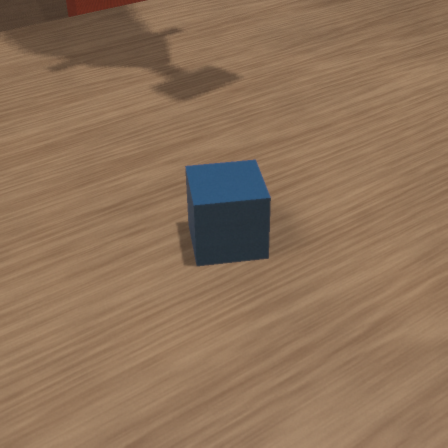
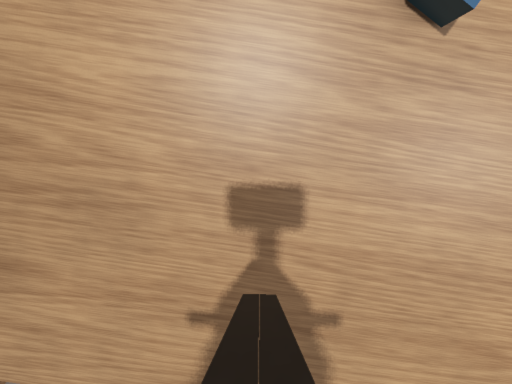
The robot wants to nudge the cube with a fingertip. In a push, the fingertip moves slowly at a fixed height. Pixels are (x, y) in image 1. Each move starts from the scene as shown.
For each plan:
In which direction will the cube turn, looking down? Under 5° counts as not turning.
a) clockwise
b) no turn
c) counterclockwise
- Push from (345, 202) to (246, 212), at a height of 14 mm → b
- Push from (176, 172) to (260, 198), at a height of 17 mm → a
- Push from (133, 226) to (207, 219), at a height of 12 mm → b
